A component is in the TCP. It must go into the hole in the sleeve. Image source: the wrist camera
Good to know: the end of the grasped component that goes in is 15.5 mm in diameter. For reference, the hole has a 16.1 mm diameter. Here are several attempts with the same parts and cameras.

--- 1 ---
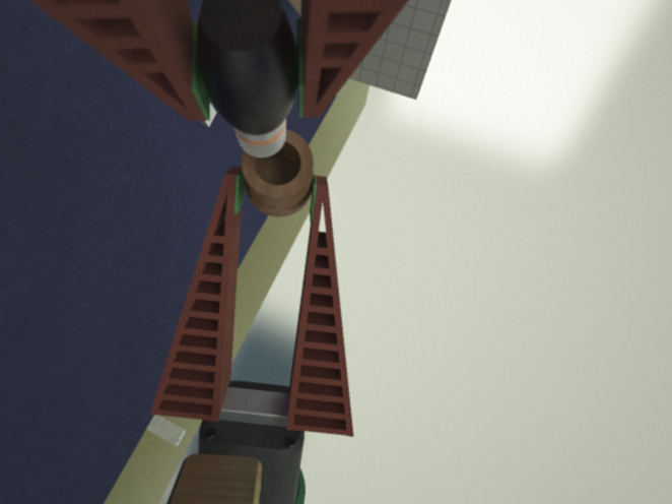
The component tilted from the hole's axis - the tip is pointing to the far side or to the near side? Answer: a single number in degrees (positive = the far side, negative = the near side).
0
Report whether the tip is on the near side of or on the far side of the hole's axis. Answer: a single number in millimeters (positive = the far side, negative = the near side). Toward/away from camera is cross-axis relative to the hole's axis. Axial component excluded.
+6.5
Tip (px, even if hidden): (261, 135)
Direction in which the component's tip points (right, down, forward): [-0.03, 0.16, 0.99]

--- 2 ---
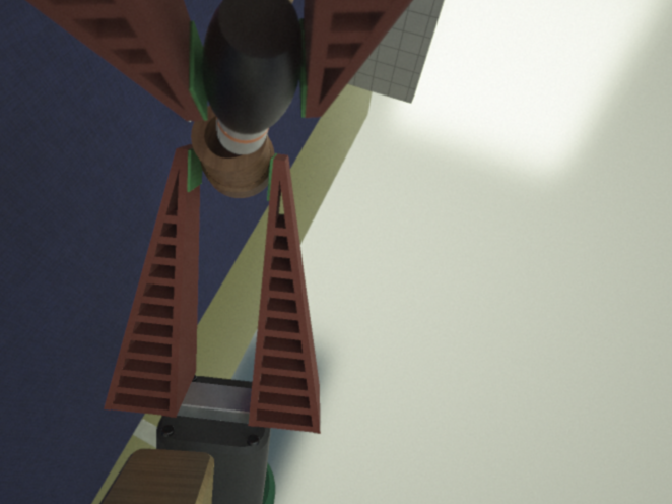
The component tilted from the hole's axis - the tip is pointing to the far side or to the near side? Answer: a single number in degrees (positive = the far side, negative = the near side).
+7
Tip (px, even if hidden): (241, 131)
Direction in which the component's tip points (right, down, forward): [-0.20, 0.13, 0.97]

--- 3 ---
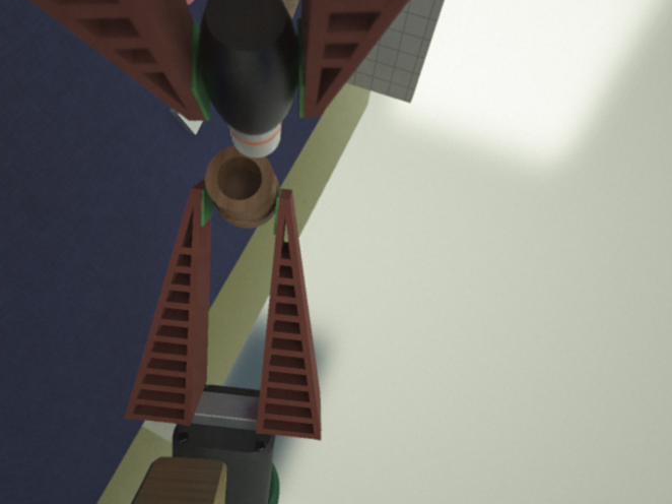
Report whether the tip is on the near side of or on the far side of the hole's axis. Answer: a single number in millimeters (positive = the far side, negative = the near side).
+6.5
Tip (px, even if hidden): (256, 135)
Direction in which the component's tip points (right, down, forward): [-0.08, 0.16, 0.98]

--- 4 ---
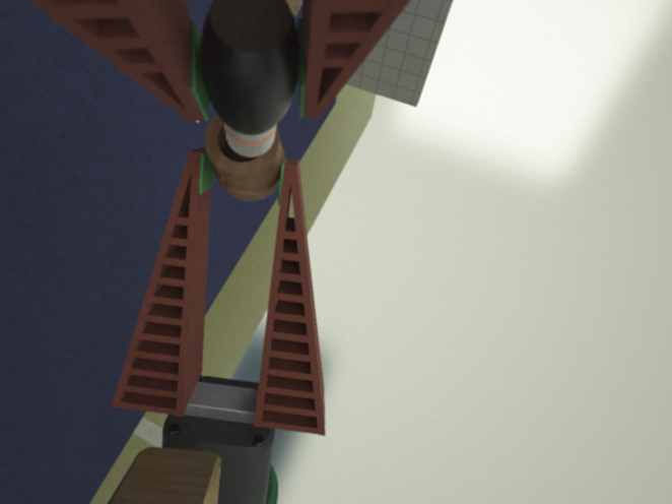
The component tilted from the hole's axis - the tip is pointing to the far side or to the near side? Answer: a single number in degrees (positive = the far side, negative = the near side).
+4
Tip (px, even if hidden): (250, 134)
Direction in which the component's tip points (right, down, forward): [-0.12, 0.15, 0.98]

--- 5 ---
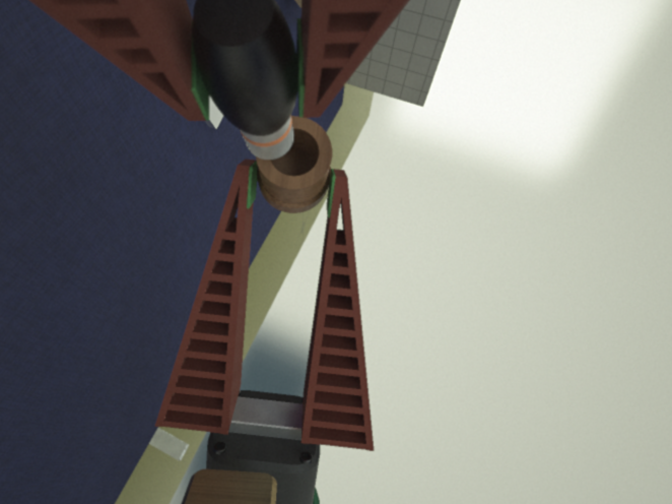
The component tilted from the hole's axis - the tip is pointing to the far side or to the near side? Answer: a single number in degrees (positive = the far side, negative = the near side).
0
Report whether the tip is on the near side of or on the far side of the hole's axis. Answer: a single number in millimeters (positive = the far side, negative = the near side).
+5.1
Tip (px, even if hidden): (269, 137)
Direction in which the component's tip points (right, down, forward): [0.04, 0.19, 0.98]

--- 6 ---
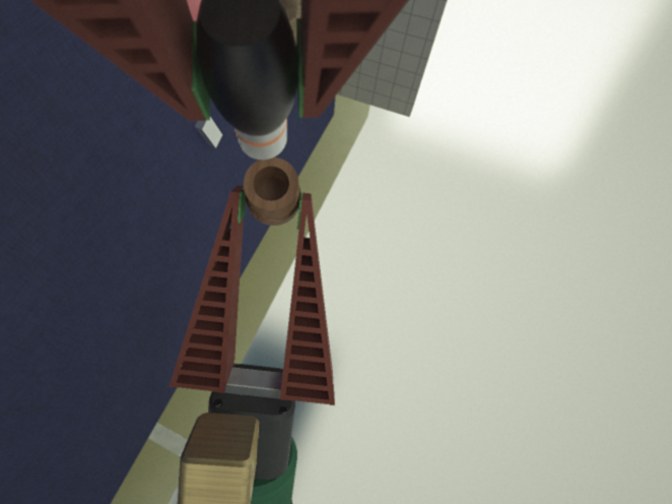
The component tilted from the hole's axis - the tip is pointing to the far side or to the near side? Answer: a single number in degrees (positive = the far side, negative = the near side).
0
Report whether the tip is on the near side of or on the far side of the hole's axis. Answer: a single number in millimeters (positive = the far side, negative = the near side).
0.0
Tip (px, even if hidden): (262, 137)
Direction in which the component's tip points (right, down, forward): [-0.02, 0.19, 0.98]

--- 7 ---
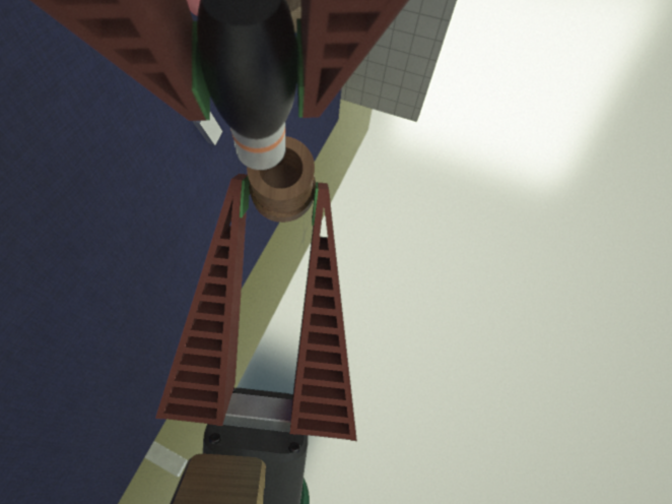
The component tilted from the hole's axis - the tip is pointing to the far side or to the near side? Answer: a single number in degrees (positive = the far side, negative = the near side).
-5
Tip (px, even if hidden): (260, 148)
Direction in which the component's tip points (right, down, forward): [-0.03, 0.31, 0.95]

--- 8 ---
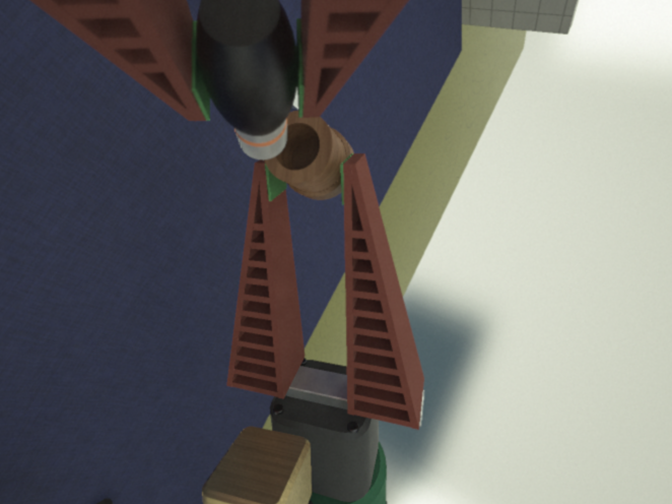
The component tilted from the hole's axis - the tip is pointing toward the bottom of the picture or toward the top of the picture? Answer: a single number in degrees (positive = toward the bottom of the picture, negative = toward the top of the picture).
+5
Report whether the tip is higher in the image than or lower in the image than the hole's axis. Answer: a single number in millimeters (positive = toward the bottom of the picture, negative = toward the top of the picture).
-1.4
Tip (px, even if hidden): (262, 137)
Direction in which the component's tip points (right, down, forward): [-0.02, 0.19, 0.98]
